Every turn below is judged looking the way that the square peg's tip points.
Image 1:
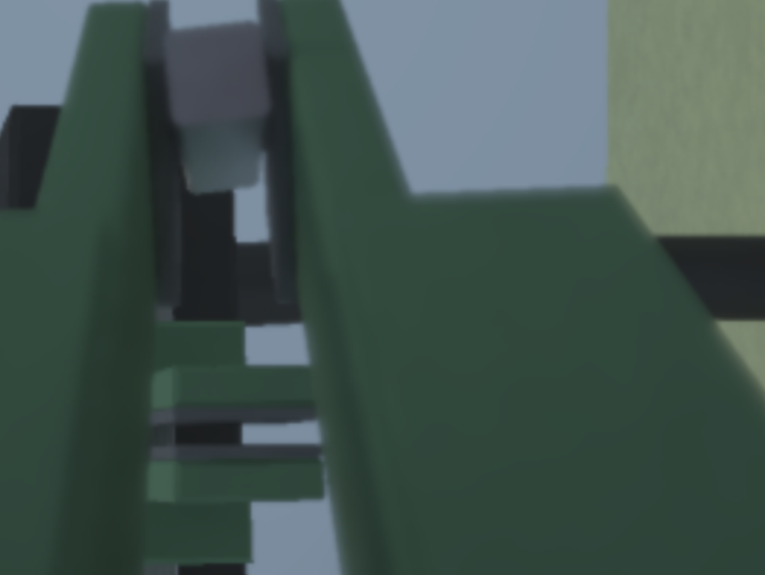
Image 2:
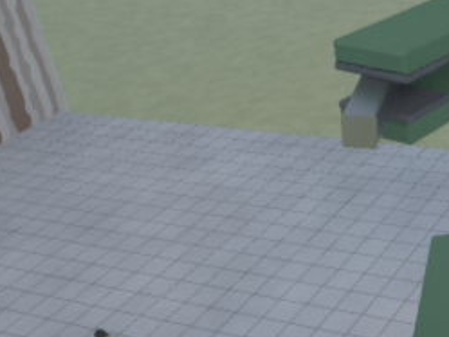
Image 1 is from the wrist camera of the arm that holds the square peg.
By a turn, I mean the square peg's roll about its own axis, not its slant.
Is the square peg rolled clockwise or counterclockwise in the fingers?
Counterclockwise
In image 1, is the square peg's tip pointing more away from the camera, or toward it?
Away
